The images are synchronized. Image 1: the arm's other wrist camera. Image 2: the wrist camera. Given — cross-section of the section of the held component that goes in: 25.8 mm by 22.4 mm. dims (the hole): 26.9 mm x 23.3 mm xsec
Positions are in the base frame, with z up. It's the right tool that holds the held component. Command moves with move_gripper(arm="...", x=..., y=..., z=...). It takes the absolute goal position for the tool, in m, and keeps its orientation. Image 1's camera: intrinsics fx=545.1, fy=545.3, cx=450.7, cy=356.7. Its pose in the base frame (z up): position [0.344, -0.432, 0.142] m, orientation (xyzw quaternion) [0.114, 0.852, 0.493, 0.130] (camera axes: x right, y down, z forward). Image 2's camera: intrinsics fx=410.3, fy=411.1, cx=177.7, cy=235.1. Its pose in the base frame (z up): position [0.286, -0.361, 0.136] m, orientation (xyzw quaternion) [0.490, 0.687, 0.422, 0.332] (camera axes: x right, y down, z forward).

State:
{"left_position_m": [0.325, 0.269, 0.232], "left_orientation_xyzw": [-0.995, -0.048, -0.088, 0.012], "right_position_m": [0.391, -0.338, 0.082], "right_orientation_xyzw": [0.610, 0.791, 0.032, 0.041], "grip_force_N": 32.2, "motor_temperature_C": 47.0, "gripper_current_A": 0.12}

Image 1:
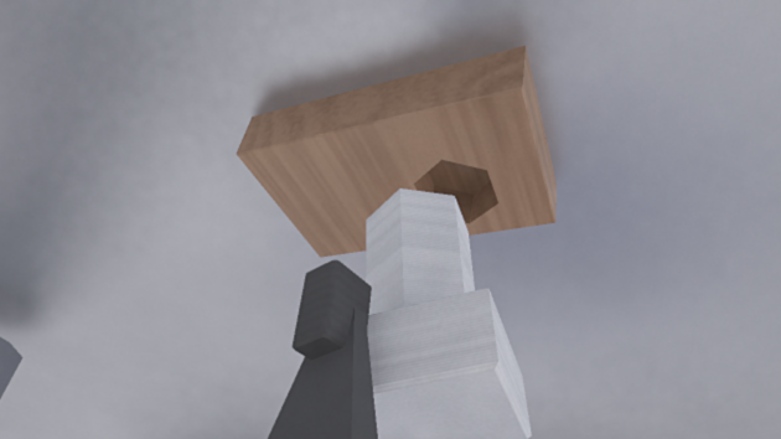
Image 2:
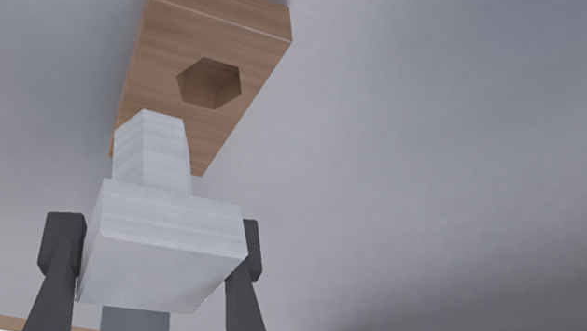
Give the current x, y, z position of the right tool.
[0.391, -0.338, 0.082]
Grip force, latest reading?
32.2 N
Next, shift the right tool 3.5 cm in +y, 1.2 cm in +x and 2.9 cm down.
move_gripper(arm="right", x=0.403, y=-0.303, z=0.053)
